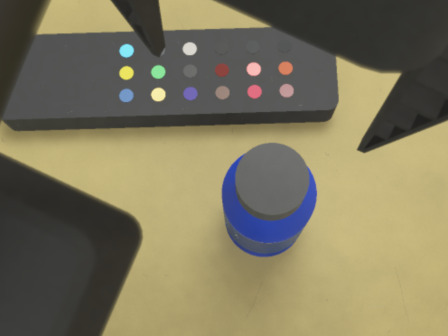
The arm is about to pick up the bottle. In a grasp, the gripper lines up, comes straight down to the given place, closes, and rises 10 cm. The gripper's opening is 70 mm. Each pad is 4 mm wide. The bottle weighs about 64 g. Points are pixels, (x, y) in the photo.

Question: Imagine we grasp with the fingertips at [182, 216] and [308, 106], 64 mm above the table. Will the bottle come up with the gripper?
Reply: No.
